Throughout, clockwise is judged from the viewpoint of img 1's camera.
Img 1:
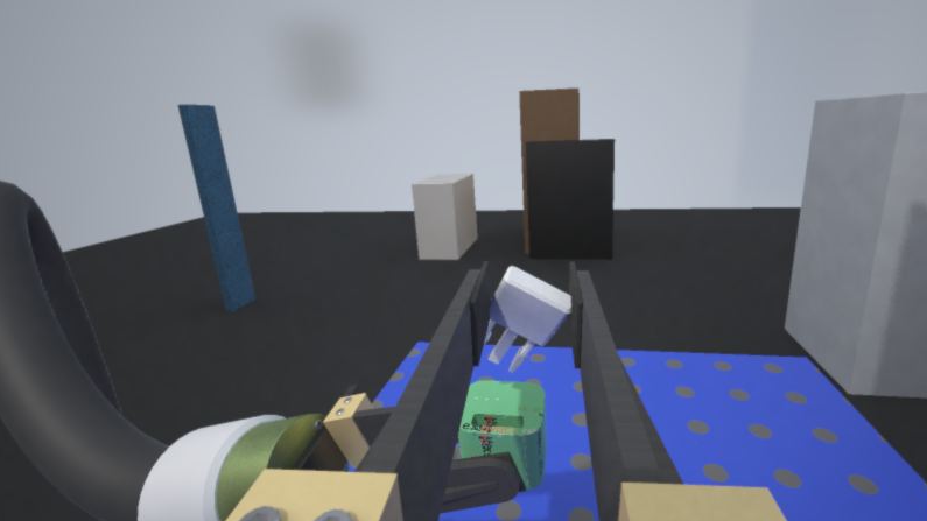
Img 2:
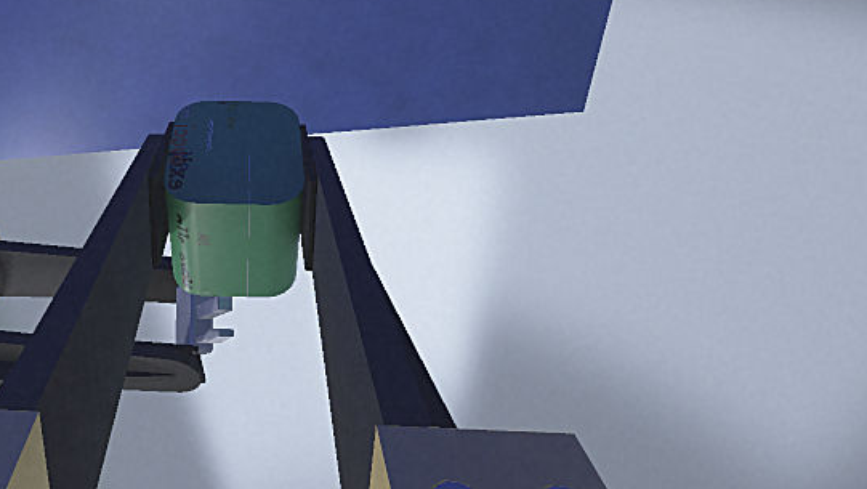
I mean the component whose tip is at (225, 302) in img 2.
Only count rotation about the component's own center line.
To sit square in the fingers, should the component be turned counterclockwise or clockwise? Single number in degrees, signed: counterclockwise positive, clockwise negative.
17.0
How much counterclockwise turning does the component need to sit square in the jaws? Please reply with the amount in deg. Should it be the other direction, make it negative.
17.0
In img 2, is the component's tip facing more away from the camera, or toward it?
toward
